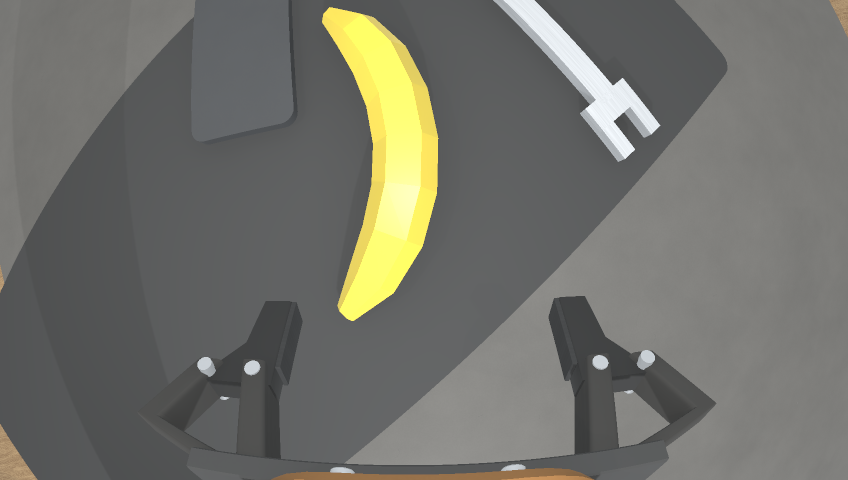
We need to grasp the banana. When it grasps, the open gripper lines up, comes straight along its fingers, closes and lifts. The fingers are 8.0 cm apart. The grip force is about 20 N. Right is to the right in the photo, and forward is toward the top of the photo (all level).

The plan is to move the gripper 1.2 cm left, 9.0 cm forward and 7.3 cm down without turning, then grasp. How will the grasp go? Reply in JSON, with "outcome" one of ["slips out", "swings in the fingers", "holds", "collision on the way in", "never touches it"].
{"outcome": "never touches it"}

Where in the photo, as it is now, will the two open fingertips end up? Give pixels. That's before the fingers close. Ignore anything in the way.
(323, 107) and (481, 103)

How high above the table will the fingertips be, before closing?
3.4 cm

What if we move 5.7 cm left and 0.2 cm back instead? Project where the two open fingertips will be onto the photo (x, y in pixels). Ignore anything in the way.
(155, 309) and (370, 316)

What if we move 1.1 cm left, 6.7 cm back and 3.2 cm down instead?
(305, 450) and (493, 451)

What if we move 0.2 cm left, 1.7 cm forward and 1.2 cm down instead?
(302, 256) and (534, 252)

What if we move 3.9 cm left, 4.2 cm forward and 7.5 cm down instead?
(269, 203) and (427, 199)

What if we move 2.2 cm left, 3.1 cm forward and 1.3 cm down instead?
(252, 218) and (477, 213)

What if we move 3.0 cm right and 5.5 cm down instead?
(402, 293) and (578, 288)

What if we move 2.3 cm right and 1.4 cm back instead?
(372, 355) and (613, 344)
